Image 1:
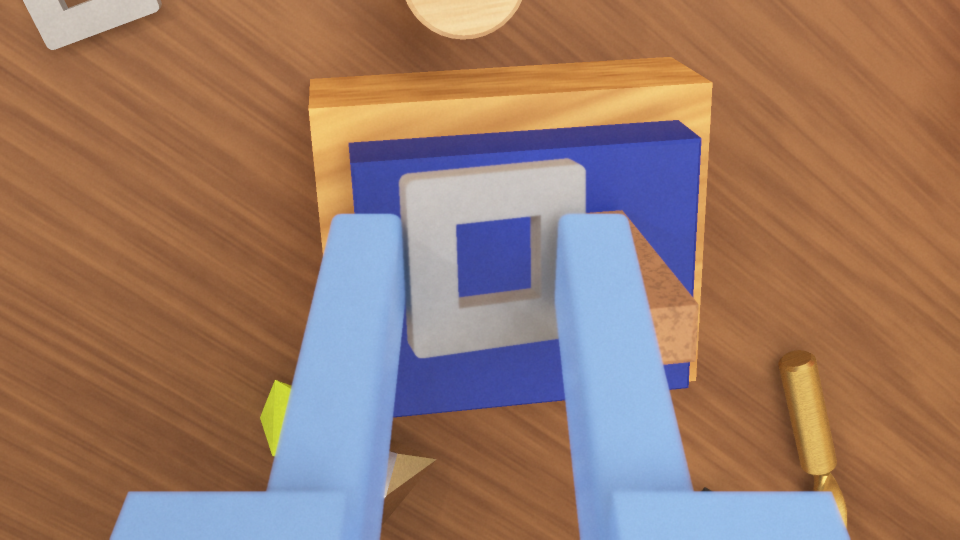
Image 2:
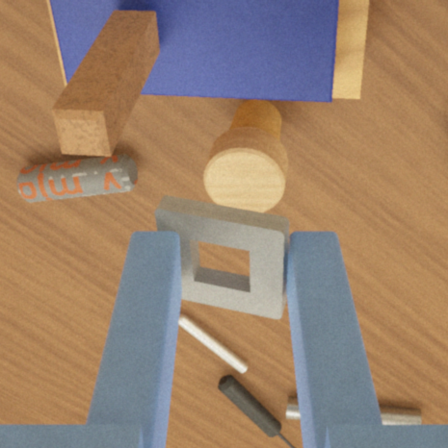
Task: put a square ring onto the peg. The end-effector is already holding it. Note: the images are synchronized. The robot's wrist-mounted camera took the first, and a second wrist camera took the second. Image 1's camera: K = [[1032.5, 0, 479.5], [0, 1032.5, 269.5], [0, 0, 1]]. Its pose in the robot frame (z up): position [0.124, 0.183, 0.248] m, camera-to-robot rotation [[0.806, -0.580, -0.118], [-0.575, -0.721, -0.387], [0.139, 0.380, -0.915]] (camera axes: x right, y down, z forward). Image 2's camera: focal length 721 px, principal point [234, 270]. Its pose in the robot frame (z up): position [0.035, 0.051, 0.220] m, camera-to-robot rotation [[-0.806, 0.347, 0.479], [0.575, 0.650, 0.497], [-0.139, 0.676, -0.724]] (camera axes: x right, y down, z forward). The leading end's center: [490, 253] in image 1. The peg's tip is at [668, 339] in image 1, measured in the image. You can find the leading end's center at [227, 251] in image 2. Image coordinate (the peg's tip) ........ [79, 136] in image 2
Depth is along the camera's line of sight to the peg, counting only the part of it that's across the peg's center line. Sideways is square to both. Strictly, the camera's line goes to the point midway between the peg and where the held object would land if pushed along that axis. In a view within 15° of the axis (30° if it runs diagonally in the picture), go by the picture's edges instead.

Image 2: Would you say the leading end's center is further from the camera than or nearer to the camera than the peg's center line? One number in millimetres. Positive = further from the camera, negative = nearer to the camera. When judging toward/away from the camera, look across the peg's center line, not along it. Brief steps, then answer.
Image 2: leading end at [227, 251], peg at [79, 136]
Image 1: leading end at [490, 253], peg at [668, 339]
Let g be the gap along the axis, d the offset away from image 2's camera, and s the offset to the right in image 2
s ≈ 36.8 mm
In image 2 it looks 5.9 mm out along the axis: 0.62 g + 0.77 d - 0.15 s = 5.9
In image 1 it looks -25.3 mm out along the axis: 0.53 g - 0.49 d - 0.69 s = -25.3
Solving: g = 8.0 mm, d = 8.4 mm
Answer: 8.4

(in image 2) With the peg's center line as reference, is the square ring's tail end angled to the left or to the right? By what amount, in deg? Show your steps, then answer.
Leading end at [227, 251]
10 mm back along its center line: [212, 285]
If it were straight, that would be at [219, 283]
The difference has a component of 5.8 px to the left
At about 4.89 px/mm, that's 5.8 / 4.89 = 1.2 mm
Its tail end leans asin(1.2 / 10) = 7° that way, so its leading end points to the right
Answer: Left, 7 deg

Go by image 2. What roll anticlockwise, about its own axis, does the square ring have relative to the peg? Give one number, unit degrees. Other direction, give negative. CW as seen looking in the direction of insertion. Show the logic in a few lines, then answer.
Across its leading end, its midline runs from [168, 240] to [288, 263]
Matched to the peg, that would run from [168, 240] to [288, 262]
So it's rolled about 1° clockwise
Answer: -1

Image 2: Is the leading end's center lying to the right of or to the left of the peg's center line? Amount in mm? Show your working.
Leading end at [227, 251], peg at [79, 136]
Gap along the axis ≈ 8.1 mm
Pushed straight on, it lands at [232, 227]
Its miss has a component of 174.2 px to the right
Scale that way ≈ 4.74 px/mm
Offset = 174.2 / 4.74 = 36.8 mm
Answer: Right, 36.8 mm

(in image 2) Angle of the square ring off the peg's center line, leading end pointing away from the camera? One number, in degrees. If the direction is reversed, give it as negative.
-7

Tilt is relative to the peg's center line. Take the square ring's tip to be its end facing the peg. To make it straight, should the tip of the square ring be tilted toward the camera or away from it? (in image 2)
The tip should be tilted 7° away from the camera.
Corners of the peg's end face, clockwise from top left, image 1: [646, 320], [693, 316], [690, 358], [645, 363]
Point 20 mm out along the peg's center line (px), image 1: [709, 398]
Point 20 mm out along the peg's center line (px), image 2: [48, 195]
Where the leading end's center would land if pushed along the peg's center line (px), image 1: [482, 234]
